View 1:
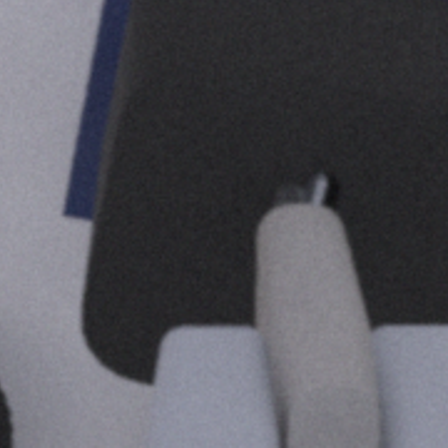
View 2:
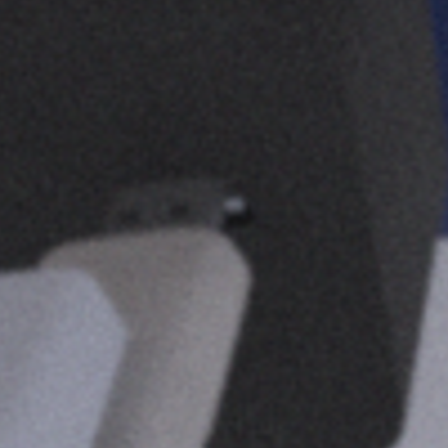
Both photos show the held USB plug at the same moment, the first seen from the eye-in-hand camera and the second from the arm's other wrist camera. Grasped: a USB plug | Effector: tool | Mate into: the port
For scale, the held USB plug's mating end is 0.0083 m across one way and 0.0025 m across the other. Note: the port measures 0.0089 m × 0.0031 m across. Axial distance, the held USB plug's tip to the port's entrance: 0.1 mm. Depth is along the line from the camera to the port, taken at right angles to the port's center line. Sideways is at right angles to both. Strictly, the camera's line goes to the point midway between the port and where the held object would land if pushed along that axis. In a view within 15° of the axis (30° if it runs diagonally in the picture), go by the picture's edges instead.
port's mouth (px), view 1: (315, 219)
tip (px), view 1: (289, 226)
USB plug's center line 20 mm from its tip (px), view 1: (320, 398)
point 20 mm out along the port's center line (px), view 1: (353, 389)
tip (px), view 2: (172, 192)
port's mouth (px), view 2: (192, 212)
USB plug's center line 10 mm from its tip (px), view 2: (136, 301)
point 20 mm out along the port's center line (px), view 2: (119, 443)
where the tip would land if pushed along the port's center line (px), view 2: (172, 191)
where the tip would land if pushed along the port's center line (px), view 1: (289, 225)
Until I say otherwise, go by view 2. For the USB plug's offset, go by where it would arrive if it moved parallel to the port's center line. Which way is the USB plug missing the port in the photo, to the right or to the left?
It's missing it to the left.
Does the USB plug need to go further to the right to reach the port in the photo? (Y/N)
Y
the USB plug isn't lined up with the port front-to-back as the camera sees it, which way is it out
forward, toward the camera
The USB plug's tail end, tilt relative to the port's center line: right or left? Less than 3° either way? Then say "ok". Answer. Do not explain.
ok
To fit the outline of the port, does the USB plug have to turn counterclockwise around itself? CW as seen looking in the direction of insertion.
no
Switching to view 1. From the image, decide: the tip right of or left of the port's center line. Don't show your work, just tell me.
left
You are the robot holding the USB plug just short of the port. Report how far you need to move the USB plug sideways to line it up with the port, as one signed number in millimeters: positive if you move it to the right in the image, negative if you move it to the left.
+2.3 mm
